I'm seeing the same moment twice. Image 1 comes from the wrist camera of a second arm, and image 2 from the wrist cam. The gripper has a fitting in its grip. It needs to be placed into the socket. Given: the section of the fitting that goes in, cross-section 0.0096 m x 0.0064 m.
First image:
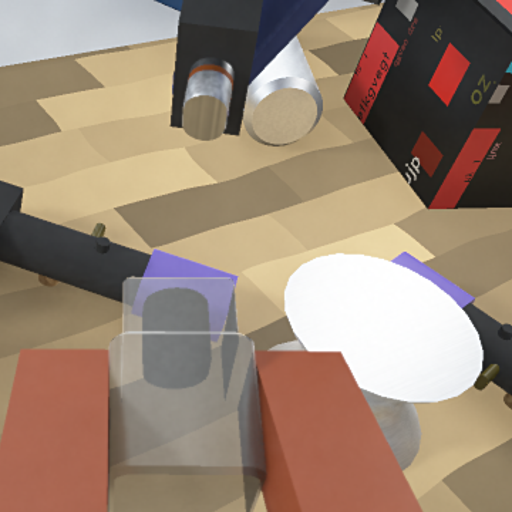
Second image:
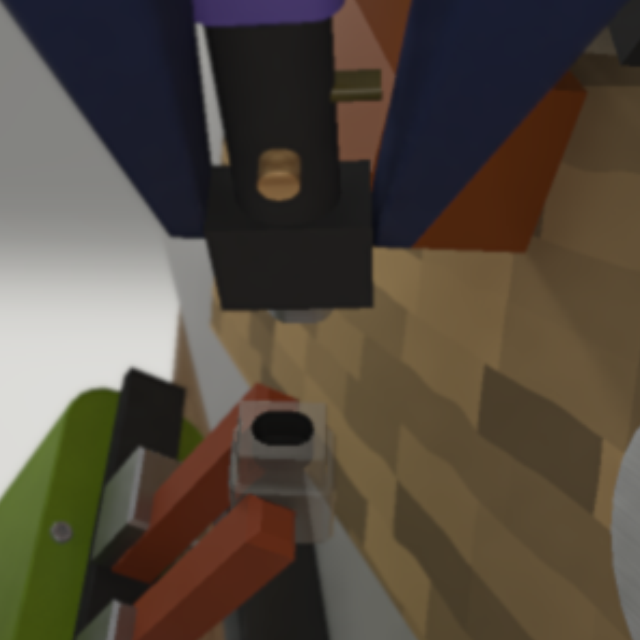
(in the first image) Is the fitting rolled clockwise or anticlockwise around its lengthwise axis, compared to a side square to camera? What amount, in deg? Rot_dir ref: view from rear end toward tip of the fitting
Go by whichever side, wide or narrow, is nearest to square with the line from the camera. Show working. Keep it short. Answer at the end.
Across its tip, its midline runs from (183, 115) to (225, 121)
Square to the camera, that would run from (183, 115) to (225, 122)
So it's rolled about 2° clockwise
Final answer: 2° clockwise

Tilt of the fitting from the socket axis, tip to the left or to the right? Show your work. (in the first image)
Tip at (204, 118)
20 mm back along its center line: (222, 20)
If it were straight, that would be at (197, 27)
The difference has a component of 24.3 px to the right
At about 6.58 px/mm, that's 24.3 / 6.58 = 3.7 mm
Its rear end leans asin(3.7 / 20) = 11° that way, so its tip points to the left
Final answer: left

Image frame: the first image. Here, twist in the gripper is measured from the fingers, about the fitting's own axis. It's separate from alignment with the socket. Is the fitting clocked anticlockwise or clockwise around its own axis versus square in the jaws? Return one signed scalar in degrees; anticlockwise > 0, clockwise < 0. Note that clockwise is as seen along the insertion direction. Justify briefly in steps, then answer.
Across its tip, its midline runs from (183, 115) to (225, 121)
Square in the fingers, that would run from (183, 116) to (225, 121)
So it's rolled about 1° anticlockwise
Final answer: 1

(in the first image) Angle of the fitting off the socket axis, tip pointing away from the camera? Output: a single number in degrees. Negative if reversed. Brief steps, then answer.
Tip at (204, 118)
20 mm back along its center line: (222, 20)
If it were straight, that would be at (197, 27)
The difference has a component of 5.3 px nearer to the camera
At about 5.47 px/mm, that's 5.3 / 5.47 = 1.0 mm
Its rear end leans asin(1.0 / 20) = 3° that way, so its tip points further from the camera
Final answer: 3

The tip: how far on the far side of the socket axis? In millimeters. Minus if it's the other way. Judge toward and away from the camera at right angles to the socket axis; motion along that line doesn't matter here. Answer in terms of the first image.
3.7

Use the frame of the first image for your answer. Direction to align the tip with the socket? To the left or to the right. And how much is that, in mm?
5.2 mm left

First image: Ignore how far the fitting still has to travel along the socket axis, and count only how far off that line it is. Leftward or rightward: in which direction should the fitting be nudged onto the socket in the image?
Leftward
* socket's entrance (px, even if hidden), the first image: (174, 314)
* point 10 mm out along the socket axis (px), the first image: (172, 247)
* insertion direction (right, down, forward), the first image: [-0.01, 0.84, -0.54]
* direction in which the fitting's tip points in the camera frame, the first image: [-0.19, 0.87, -0.46]
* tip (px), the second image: (301, 305)
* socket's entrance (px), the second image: (282, 428)
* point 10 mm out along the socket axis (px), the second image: (282, 390)
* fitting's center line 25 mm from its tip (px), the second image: (287, 192)
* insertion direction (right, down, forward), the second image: [0.02, 0.73, 0.68]
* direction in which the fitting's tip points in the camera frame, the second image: [0.10, 0.60, 0.80]
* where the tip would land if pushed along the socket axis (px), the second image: (299, 455)
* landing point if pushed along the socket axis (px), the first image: (219, 329)
